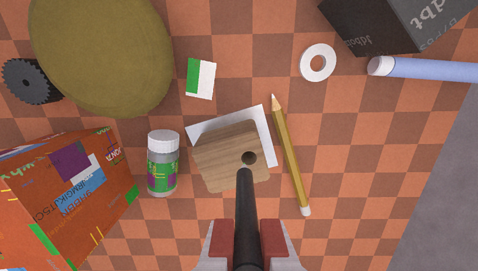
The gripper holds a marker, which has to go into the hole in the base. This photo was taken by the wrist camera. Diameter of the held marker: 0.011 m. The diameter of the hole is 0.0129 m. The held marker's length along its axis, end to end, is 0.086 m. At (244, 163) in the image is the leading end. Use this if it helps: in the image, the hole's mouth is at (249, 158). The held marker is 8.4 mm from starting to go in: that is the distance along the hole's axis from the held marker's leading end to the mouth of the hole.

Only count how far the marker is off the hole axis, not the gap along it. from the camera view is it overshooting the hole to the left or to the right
to the left

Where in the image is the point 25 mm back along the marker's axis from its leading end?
(244, 182)

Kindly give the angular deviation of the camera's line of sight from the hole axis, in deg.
29

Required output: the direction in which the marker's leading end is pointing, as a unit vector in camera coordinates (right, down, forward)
[0.01, -0.35, 0.94]

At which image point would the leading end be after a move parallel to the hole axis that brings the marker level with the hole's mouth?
(243, 157)

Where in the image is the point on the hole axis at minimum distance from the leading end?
(249, 163)
